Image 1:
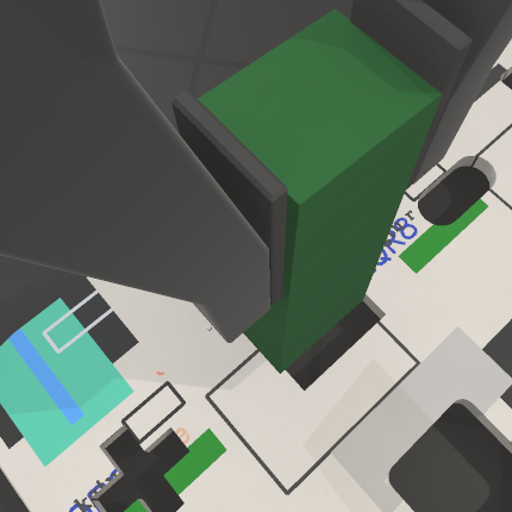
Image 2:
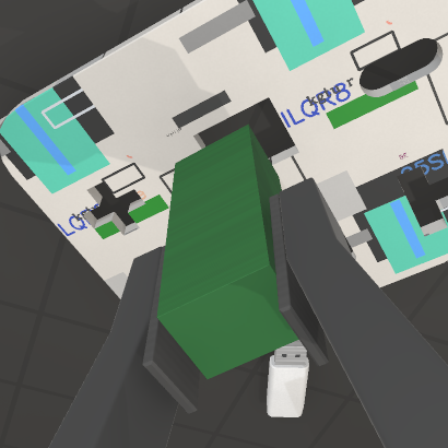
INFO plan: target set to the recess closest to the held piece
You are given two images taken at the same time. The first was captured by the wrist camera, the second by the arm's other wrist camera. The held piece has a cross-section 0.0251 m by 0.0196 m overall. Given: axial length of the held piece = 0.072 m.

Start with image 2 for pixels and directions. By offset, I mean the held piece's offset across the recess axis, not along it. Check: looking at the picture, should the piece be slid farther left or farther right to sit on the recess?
Farther right
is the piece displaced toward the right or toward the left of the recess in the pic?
toward the left
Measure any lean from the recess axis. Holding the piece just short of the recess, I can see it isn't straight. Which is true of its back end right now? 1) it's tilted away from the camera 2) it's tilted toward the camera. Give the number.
2
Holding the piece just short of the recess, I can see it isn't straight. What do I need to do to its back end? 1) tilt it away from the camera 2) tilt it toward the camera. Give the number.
1
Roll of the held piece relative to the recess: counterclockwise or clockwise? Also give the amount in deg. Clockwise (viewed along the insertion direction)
0.0 degrees
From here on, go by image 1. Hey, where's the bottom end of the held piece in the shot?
(292, 303)
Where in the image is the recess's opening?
(314, 318)
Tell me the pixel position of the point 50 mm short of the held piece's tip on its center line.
(307, 186)
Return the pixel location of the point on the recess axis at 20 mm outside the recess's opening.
(319, 293)
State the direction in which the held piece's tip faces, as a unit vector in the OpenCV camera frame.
[-0.03, 0.49, 0.87]
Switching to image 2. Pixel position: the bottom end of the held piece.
(227, 169)
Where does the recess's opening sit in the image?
(246, 144)
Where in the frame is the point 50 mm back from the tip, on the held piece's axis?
(232, 263)
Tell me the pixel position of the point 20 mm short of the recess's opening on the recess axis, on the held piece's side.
(247, 174)
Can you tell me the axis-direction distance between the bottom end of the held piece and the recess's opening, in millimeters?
16.9 mm
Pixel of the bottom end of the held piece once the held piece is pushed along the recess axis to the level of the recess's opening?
(228, 144)
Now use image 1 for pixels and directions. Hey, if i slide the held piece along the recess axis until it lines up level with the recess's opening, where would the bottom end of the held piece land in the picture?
(290, 323)
